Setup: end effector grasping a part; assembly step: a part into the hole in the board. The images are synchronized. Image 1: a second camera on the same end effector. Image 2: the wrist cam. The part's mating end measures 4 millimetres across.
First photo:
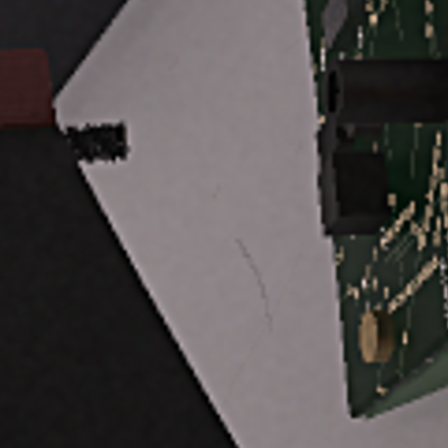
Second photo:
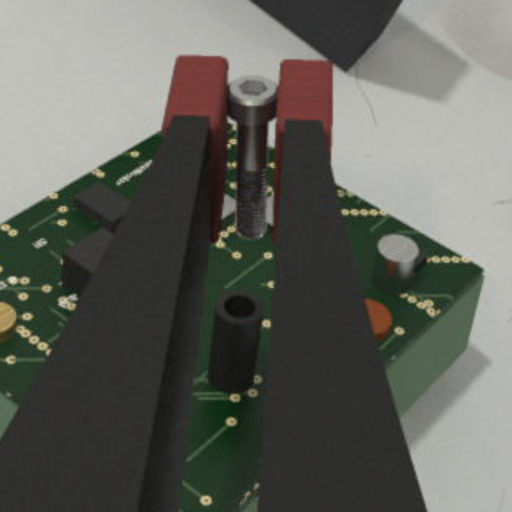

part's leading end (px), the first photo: (125, 141)
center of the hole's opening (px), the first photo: (332, 92)
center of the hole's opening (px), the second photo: (239, 306)
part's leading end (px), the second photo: (250, 229)
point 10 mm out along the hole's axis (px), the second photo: (246, 252)
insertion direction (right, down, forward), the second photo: [-0.13, 0.86, 0.49]
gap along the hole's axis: 2.3 cm
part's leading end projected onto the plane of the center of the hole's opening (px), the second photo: (234, 361)
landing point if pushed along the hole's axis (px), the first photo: (358, 139)
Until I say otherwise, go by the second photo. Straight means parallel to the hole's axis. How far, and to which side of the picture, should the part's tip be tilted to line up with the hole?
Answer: 5.0° to the left
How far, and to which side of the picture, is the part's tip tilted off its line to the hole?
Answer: 5.0° to the right
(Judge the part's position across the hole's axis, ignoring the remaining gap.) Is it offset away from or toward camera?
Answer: Toward
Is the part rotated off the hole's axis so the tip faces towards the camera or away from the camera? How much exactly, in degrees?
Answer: away, 0.4 degrees
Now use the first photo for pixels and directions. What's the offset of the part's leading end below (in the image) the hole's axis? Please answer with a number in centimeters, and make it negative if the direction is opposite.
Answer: 0.5
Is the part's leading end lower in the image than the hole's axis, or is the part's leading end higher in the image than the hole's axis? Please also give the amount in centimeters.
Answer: lower, 0.5 cm
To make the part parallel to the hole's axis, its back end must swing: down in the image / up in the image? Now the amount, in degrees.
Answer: up, 4.6 degrees
